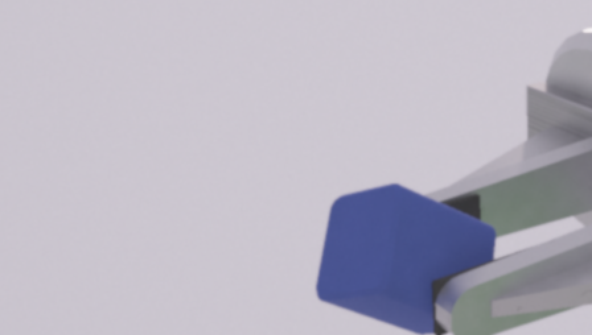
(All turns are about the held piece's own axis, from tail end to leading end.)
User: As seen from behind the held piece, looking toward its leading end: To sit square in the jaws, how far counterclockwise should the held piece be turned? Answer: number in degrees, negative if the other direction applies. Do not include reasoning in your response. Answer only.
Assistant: +28
